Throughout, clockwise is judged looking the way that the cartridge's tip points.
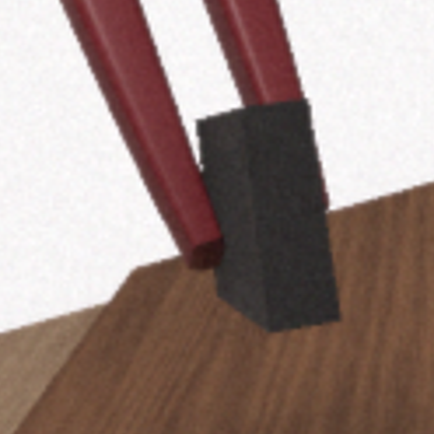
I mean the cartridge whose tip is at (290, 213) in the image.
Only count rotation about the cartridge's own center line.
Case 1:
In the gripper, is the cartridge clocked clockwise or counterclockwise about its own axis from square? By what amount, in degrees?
8° counterclockwise

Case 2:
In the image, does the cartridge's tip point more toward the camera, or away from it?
Toward

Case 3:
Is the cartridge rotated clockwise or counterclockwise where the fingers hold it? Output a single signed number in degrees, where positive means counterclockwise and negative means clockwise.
+8
